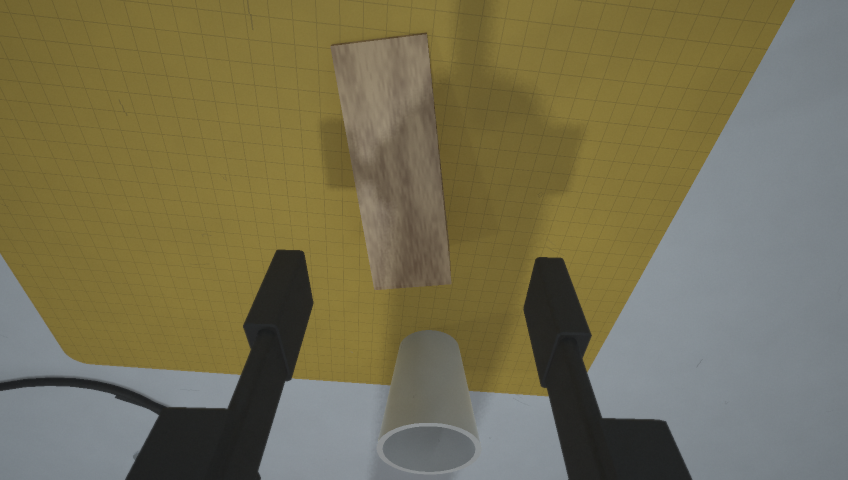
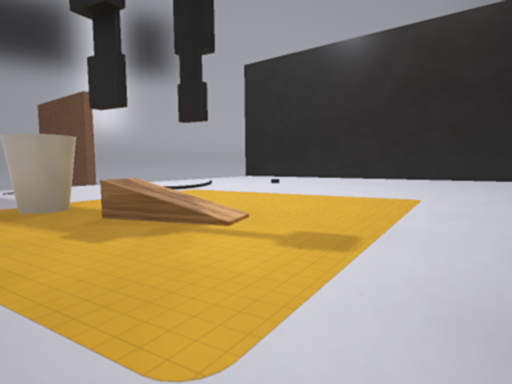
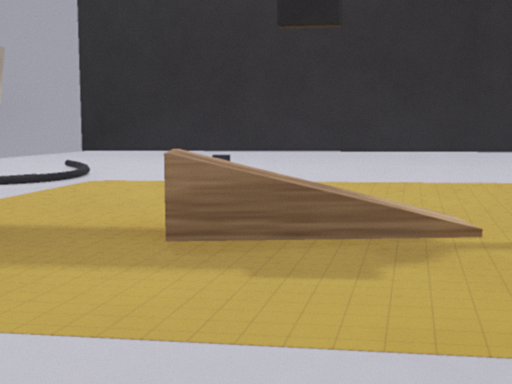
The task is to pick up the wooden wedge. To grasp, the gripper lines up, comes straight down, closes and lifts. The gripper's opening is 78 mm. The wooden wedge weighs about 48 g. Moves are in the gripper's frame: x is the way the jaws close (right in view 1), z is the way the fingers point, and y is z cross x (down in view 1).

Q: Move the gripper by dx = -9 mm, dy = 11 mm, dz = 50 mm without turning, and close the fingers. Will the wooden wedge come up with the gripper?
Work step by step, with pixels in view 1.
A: Open fingertips: (317, 220) and (486, 225)
Their height above the table: 31 mm
Way in: clear.
Between the pads: nothing. They close 6 mm short of it.
Answer: No.

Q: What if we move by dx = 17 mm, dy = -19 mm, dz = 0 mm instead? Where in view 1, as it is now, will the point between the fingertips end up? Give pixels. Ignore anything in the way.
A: (473, 240)

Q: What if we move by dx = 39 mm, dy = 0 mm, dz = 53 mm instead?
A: (507, 202)
